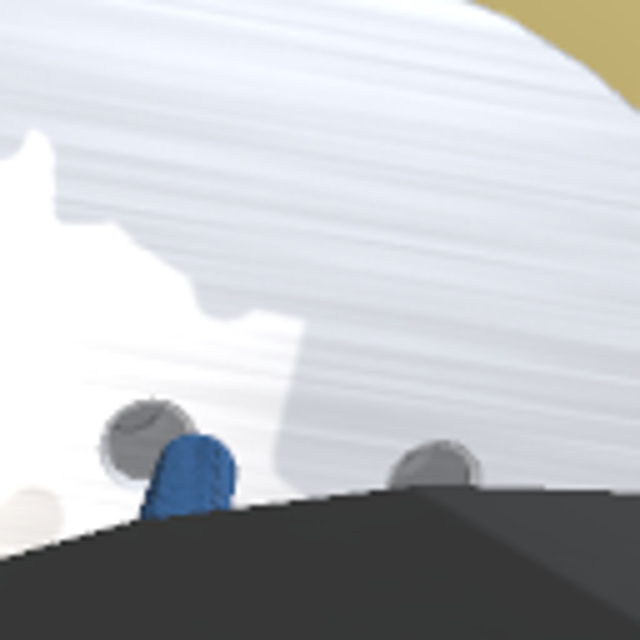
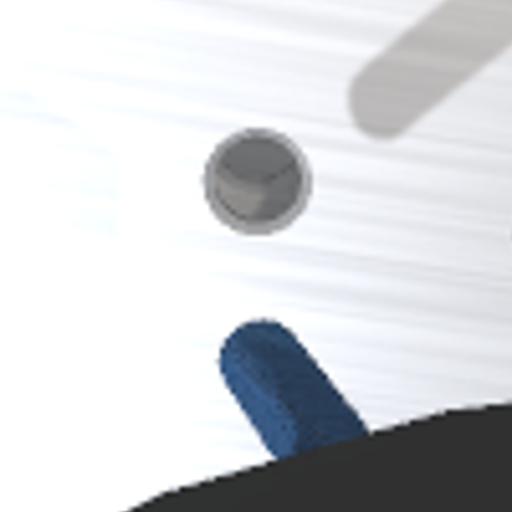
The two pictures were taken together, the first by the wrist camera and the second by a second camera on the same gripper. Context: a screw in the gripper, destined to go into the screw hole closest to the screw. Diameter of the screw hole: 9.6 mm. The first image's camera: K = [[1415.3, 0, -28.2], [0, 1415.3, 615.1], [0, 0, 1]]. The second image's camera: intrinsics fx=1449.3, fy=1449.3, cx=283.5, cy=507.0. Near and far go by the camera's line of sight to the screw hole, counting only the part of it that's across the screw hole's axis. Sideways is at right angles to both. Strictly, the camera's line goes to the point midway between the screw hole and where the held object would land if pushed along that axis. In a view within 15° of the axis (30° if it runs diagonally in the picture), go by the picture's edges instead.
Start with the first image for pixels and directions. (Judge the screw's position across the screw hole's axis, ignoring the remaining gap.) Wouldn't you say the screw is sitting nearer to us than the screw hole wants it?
Yes
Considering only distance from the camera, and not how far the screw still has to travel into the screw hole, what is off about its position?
It is too close to the camera
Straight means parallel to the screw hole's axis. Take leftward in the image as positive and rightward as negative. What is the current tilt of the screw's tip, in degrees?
-13°
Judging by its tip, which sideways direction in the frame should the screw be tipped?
Left
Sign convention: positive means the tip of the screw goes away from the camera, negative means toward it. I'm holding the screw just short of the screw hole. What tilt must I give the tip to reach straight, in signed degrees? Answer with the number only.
-6
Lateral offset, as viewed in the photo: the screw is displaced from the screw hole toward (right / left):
Right
